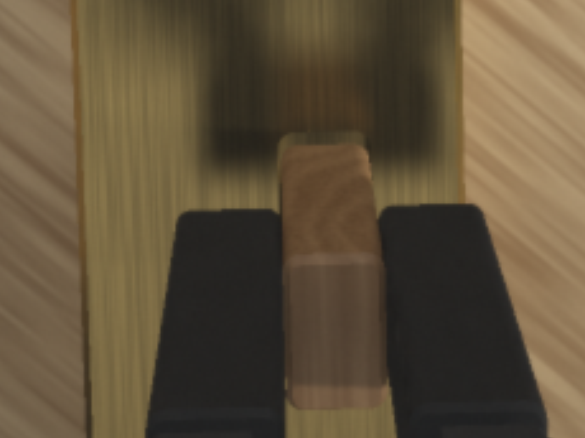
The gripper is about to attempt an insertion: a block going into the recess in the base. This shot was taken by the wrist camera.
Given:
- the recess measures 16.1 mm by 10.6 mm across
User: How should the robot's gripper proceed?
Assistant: It's lined up and straight, so push it straight in.
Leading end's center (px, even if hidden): (326, 208)
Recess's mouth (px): (325, 201)
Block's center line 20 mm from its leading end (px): (334, 325)
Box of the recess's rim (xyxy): [276, 130, 374, 272]
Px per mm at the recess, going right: 8.9
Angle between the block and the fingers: 2°
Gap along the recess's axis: 1.8 mm
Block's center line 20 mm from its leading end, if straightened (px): (334, 325)
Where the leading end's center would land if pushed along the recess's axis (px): (325, 199)
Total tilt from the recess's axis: 0°
